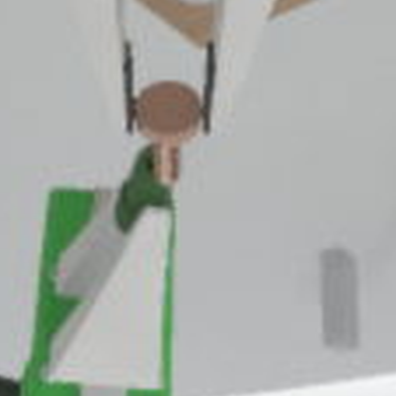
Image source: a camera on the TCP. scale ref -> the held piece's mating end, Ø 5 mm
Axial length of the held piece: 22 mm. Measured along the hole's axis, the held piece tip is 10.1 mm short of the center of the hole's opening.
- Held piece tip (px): (167, 175)
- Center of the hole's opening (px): (157, 163)
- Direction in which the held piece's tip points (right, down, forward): [0.04, 0.48, 0.88]
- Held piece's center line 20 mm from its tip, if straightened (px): (189, 115)
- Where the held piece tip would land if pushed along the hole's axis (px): (157, 200)
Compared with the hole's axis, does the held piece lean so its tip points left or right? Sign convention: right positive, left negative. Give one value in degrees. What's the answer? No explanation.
10
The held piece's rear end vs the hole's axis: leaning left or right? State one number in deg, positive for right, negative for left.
-10
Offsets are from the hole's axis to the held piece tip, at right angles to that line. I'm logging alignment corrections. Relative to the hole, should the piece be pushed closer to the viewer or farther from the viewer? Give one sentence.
It should be pushed farther from the viewer.
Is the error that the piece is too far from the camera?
No
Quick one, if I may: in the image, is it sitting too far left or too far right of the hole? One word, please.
right
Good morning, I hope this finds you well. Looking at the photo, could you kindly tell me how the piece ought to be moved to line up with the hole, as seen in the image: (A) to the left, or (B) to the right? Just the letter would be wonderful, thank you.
A
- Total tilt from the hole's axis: 10°
